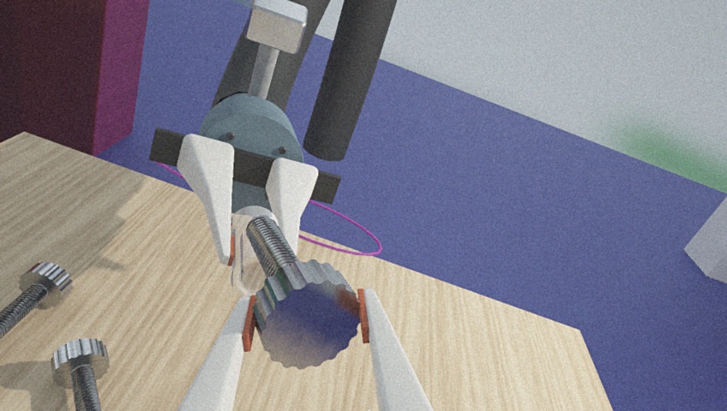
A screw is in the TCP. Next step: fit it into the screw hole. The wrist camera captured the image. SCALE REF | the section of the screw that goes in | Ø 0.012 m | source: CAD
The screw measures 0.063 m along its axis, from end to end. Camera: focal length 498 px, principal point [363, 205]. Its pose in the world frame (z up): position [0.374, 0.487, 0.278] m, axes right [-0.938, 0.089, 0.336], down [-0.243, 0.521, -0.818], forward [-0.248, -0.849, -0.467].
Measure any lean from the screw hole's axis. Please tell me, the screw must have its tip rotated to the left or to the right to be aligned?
To the right.
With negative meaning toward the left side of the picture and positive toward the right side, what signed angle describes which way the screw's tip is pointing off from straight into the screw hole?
-10°
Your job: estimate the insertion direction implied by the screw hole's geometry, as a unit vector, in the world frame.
[0.09, -0.98, -0.16]
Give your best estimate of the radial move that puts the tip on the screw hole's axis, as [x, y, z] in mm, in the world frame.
[-6.0, 4.0, -27.5]
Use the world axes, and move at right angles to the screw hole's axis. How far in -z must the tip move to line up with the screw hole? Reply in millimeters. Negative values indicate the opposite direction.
27
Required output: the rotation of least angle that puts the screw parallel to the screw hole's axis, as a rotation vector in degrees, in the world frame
[-3, 1, -10]
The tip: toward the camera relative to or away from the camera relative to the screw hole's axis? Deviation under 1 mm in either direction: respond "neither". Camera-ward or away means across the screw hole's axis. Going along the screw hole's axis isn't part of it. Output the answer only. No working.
toward
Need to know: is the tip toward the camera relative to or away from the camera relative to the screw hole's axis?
toward
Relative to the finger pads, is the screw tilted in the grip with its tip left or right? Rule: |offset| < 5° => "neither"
left
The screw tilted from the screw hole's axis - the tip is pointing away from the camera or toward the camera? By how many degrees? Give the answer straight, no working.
0°
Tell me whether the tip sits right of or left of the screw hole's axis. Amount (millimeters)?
right, 3 mm
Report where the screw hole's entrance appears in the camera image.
[257, 278]
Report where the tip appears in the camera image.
[261, 228]
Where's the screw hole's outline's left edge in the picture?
[241, 280]
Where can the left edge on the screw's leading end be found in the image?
[245, 231]
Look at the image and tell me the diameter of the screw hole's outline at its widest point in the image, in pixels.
33 px
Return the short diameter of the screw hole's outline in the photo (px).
27 px
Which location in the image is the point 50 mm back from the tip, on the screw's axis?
[300, 300]
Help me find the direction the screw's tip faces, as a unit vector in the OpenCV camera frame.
[-0.40, -0.39, 0.83]
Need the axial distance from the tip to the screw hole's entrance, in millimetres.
10 mm
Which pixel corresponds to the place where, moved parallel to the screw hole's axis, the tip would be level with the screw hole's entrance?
[259, 217]
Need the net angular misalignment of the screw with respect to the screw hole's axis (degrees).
10°
